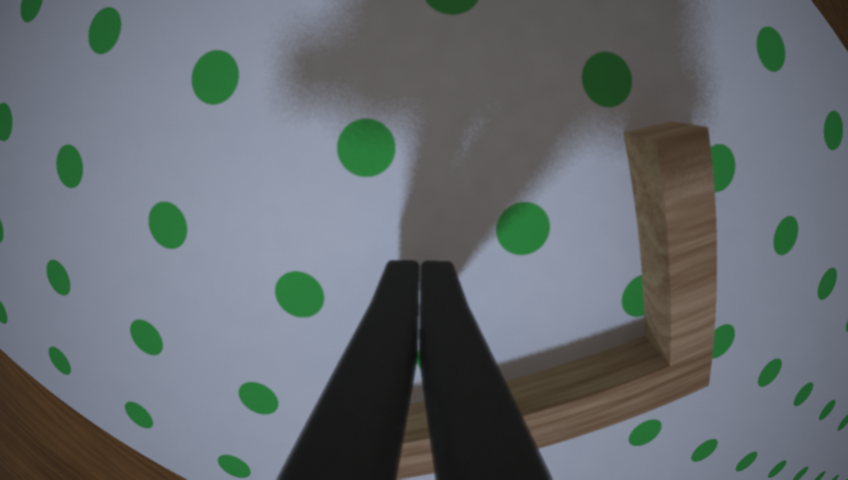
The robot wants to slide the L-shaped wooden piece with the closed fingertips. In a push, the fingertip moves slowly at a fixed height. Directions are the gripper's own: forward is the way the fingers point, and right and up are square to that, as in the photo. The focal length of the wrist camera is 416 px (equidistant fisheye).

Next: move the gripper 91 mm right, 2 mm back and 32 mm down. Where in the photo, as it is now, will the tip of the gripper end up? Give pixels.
(680, 372)

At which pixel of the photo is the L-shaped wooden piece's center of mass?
(588, 356)

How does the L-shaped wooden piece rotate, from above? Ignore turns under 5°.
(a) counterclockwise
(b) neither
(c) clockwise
c

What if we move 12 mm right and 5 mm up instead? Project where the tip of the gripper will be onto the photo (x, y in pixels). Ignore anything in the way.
(464, 276)

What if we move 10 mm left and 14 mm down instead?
(383, 332)

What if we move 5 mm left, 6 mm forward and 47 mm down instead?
(403, 402)

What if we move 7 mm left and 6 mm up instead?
(394, 271)
